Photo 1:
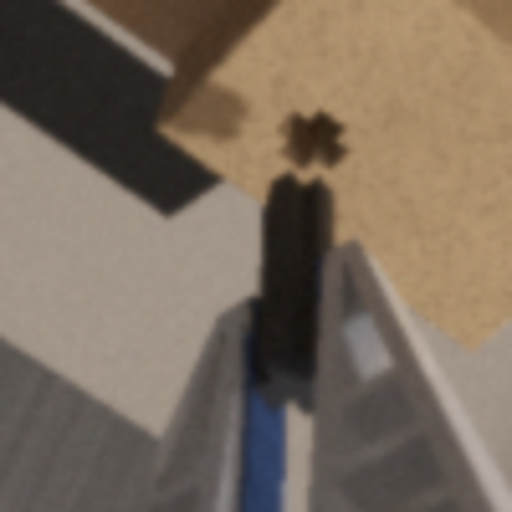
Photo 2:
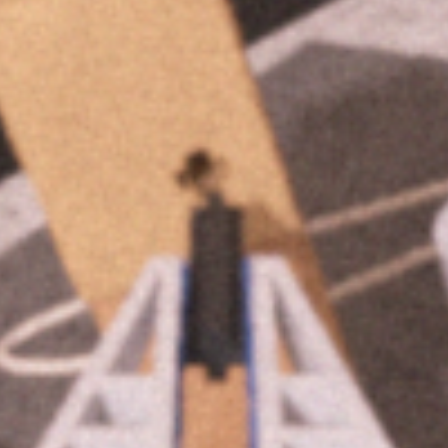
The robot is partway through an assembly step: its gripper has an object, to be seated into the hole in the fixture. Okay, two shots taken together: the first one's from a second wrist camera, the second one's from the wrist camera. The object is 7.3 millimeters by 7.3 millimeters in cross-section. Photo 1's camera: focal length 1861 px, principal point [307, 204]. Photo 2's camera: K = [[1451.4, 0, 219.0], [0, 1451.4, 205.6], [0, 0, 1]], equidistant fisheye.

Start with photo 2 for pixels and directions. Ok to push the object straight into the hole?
Not yet. Tilt the object's back end 9 degrees to the right, pivoting on its tip. Twist it 18 degrees anticlockwise, as seen from its back end. Then slide it straight in.
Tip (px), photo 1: [298, 200]
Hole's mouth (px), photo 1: [311, 141]
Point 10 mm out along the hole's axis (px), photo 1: [302, 192]
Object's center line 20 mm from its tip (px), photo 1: [297, 299]
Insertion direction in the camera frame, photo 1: [0.10, -0.58, 0.81]
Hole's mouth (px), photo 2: [203, 175]
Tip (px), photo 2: [216, 213]
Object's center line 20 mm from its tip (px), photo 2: [216, 291]
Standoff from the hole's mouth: 12 mm
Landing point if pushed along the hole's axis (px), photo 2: [204, 177]
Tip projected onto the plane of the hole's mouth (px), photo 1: [309, 139]
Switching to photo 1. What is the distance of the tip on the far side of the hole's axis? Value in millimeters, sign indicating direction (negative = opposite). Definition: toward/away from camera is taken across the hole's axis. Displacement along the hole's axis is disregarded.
0
